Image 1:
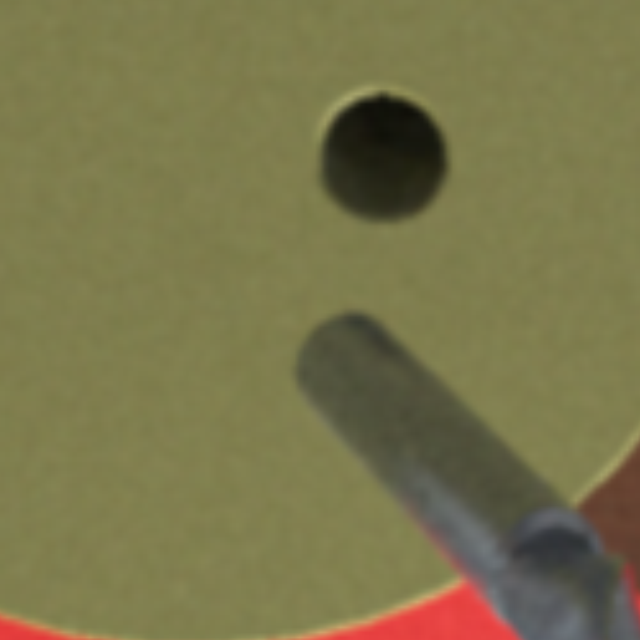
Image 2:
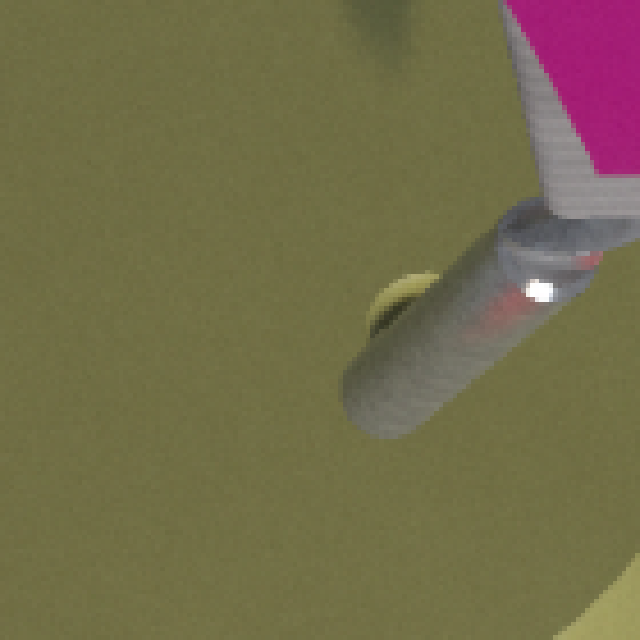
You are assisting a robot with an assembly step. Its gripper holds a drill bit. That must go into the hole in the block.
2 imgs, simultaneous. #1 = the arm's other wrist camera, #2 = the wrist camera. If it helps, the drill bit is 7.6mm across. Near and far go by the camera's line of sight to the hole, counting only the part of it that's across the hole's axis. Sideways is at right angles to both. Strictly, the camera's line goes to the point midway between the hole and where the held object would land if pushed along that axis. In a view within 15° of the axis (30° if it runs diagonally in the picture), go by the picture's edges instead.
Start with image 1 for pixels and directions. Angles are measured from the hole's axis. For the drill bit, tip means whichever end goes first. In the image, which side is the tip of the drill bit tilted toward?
Left
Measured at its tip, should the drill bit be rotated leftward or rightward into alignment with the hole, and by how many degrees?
Rightward, 26°
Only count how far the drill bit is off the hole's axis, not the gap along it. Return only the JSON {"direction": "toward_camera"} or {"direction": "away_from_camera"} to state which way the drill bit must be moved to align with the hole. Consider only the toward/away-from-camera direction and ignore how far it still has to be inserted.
{"direction": "toward_camera"}
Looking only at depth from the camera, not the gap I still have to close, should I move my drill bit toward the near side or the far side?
Toward the near side.
